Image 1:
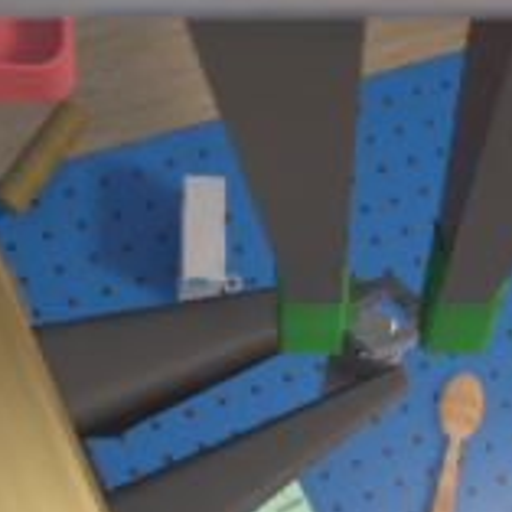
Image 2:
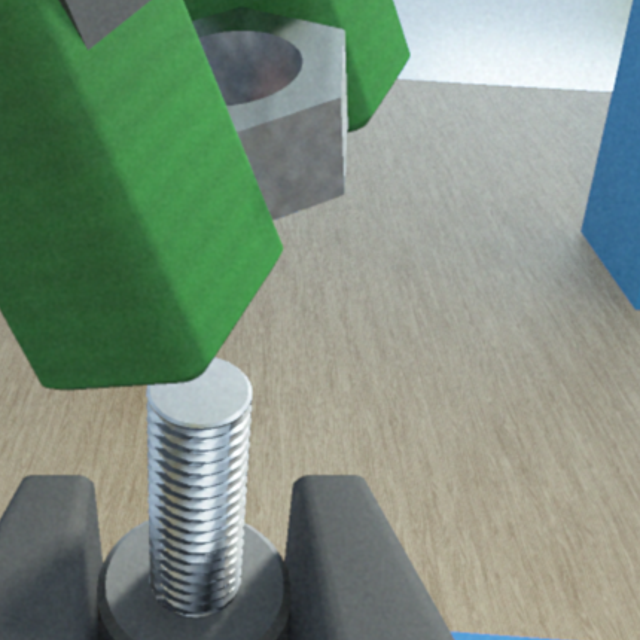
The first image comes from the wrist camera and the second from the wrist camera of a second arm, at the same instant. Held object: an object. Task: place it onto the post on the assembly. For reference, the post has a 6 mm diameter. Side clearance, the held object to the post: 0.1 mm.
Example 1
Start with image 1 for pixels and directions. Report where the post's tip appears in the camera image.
(376,326)

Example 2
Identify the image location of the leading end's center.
(382,322)

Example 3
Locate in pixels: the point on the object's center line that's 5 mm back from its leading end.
(382,312)

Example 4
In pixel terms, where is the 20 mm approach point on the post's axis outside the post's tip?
(388,301)

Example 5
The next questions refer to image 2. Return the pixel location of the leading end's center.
(240,165)

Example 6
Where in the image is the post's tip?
(199,388)

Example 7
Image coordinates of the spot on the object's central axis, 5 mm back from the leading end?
(228,68)

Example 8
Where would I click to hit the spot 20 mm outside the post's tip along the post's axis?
(207,51)

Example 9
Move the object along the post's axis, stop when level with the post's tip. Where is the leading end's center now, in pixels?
(228,402)

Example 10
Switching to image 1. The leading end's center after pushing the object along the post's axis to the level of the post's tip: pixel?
(374,338)

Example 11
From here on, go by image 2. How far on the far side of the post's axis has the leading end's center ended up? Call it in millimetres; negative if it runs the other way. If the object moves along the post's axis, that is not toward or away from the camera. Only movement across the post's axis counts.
-1.0

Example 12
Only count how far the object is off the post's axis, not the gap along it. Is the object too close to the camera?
Yes.

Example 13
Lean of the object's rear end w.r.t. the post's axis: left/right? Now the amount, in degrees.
left, 8°

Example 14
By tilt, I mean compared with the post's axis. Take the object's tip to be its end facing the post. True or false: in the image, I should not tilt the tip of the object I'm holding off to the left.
False

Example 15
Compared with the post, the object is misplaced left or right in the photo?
Right

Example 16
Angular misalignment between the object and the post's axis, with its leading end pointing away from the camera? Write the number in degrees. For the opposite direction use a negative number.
4

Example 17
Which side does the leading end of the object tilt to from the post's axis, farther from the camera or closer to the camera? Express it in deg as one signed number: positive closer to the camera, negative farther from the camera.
-4
